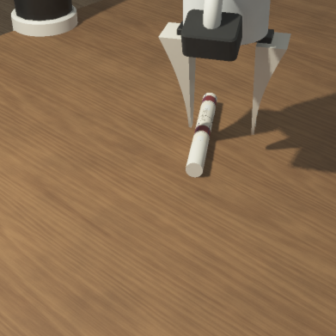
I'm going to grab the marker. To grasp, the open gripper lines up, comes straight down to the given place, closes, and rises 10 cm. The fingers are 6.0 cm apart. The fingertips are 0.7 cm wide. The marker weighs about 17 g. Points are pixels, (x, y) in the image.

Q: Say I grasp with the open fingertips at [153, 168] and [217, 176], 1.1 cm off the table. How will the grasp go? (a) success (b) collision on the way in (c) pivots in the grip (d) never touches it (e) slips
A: d
